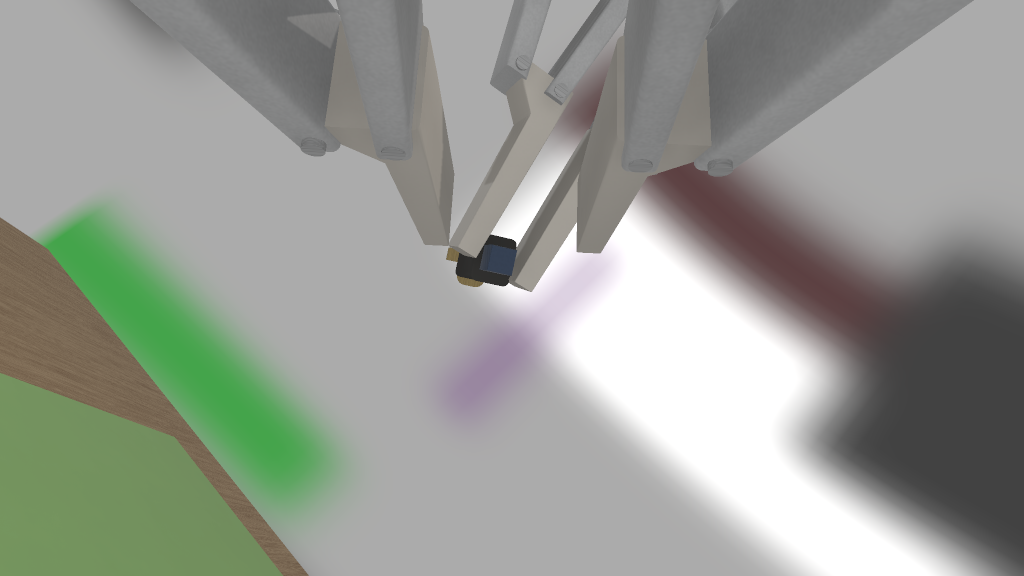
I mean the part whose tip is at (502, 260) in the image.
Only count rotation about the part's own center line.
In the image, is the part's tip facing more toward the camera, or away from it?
toward

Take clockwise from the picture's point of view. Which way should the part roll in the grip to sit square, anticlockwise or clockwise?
clockwise
